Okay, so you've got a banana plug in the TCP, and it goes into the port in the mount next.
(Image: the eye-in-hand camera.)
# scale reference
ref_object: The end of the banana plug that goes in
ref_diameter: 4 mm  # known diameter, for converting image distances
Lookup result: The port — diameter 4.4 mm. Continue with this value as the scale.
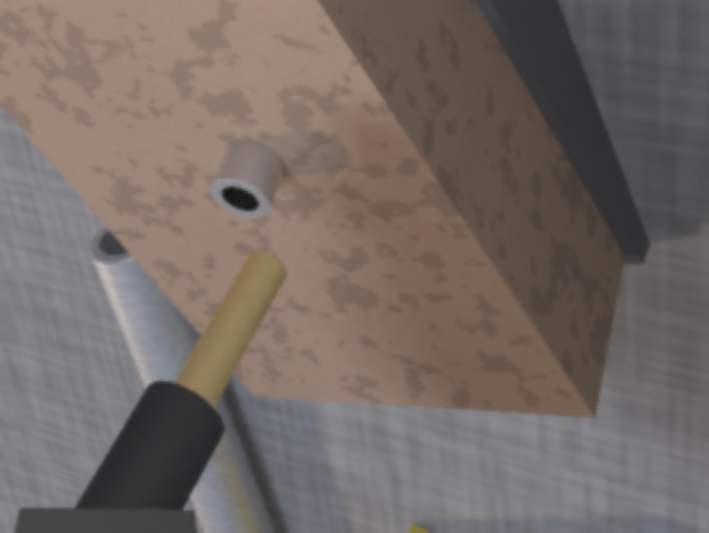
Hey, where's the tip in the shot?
(269, 262)
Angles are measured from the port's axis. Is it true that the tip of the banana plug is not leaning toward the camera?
Yes
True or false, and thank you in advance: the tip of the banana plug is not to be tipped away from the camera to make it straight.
True
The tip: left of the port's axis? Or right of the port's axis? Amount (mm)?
5.0 mm right
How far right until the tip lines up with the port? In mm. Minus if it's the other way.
-5.0
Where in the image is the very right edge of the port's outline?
(258, 206)
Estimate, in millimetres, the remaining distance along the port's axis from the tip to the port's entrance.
15.7 mm
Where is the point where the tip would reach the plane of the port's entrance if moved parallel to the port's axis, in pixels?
(317, 133)
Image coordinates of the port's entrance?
(240, 198)
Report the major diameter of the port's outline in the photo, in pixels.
40
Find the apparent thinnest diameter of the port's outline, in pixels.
21
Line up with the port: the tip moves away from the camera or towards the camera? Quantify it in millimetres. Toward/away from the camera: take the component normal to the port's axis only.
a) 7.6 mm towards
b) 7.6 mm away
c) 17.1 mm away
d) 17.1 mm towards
c
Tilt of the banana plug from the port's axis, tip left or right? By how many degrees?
7.7° right
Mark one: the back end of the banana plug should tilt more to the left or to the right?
right
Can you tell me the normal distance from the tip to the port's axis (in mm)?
17.8
